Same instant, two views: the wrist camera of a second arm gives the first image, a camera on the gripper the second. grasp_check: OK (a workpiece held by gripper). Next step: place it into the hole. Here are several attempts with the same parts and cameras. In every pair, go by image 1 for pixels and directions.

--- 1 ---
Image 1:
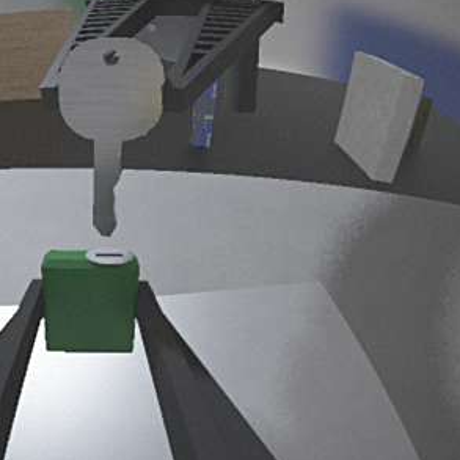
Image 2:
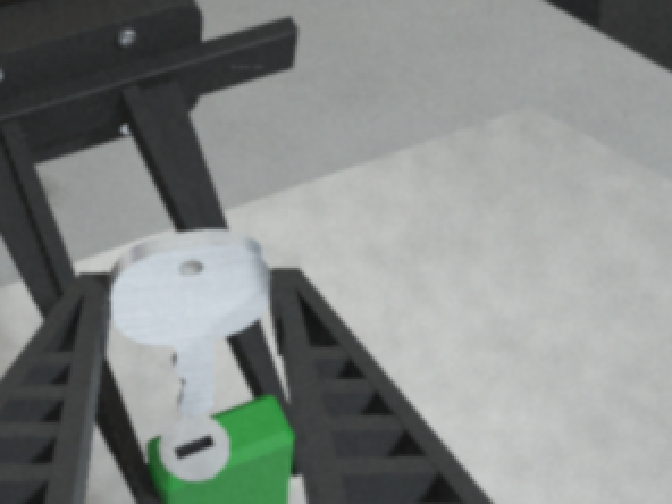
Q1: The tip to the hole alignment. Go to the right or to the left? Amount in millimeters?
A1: 1 mm right
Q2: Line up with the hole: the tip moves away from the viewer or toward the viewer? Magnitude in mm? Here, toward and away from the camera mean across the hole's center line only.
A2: 3 mm away
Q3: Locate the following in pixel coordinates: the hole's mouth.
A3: [109, 255]

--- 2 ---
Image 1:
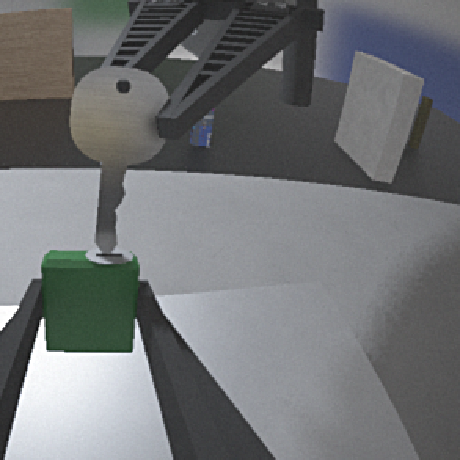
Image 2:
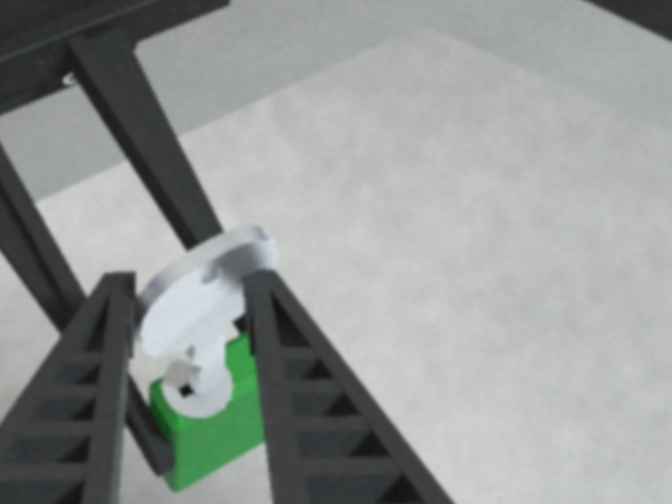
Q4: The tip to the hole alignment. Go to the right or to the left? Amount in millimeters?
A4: 1 mm right
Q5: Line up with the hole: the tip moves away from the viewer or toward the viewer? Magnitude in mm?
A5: 1 mm toward
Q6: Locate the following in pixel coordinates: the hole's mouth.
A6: [109, 255]

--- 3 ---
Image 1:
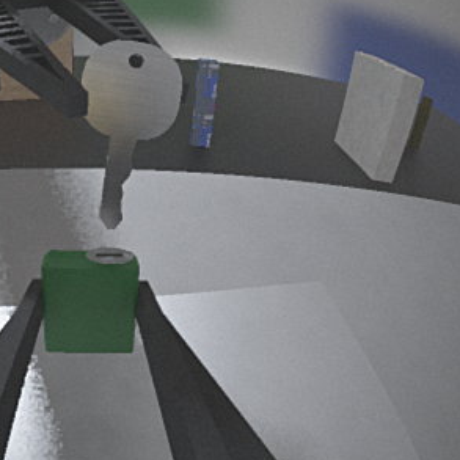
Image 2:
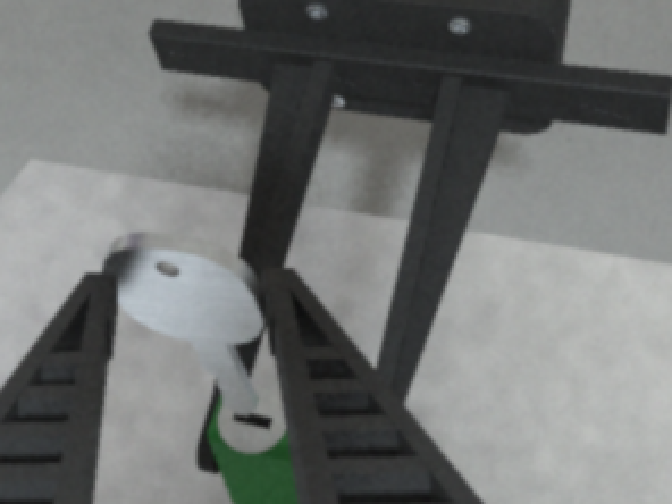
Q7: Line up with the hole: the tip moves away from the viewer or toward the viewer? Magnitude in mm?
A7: 2 mm toward
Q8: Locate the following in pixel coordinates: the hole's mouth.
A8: [109, 255]

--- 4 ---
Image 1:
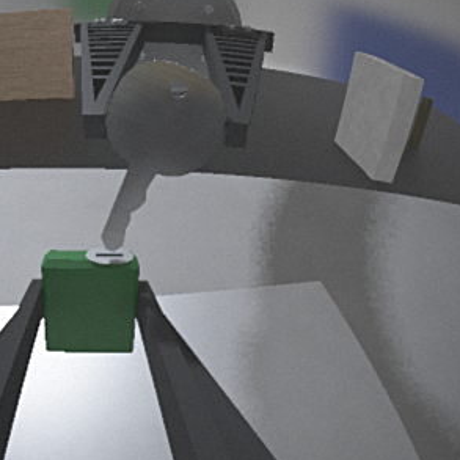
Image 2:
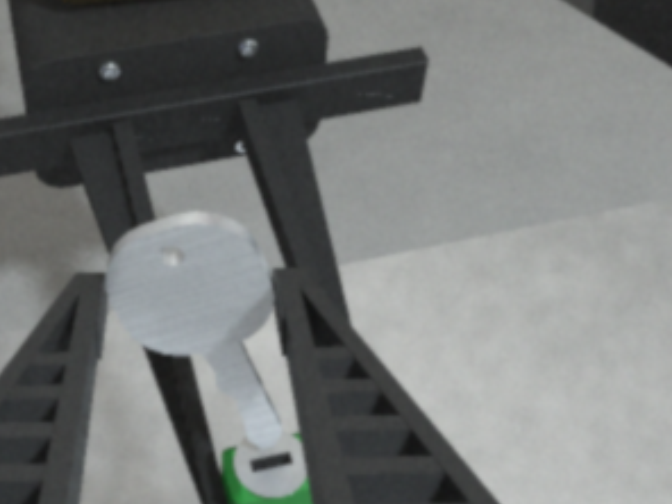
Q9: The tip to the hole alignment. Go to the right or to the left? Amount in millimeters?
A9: 0 mm
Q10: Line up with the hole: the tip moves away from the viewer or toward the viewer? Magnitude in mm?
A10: 2 mm away
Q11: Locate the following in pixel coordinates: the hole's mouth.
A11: [109, 255]
